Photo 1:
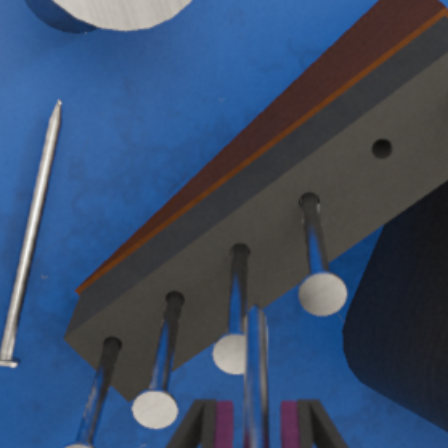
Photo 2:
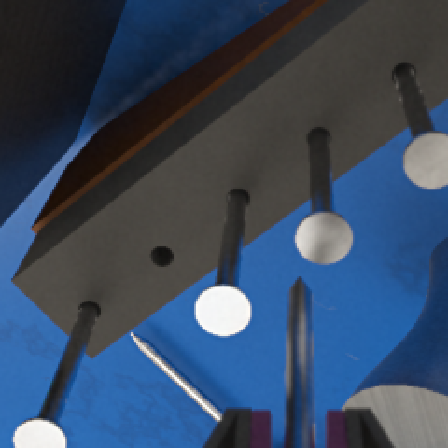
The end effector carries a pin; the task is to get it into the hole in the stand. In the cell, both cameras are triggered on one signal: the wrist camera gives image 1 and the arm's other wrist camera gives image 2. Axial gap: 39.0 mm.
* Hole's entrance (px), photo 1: (382,148)
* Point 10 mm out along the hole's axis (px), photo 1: (388,164)
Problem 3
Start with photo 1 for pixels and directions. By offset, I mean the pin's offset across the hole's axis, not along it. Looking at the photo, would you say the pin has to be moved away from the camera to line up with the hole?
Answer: No
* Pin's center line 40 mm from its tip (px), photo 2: (299,443)
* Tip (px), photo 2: (299,278)
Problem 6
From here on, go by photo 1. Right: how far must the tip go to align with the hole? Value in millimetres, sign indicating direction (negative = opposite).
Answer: 28.3
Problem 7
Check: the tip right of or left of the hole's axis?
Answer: Left
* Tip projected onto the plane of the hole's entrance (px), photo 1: (256,217)
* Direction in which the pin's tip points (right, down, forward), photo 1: [0.00, -0.43, 0.90]
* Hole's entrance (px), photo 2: (162,256)
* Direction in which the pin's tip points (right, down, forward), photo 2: [0.00, -0.45, 0.89]
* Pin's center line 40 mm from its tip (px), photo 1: (256,444)
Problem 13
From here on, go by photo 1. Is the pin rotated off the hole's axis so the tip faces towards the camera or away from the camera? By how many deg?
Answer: Away, 1°
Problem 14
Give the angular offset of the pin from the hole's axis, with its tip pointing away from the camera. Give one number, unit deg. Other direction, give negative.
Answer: 1
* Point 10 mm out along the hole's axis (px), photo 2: (155,280)
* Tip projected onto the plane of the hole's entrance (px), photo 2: (299,180)
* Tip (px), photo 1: (255,304)
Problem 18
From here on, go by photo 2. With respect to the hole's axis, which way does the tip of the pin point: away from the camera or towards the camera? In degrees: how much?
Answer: Towards, 1°
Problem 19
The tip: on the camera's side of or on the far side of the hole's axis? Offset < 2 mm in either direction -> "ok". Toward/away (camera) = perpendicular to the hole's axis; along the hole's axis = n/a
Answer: Camera's side
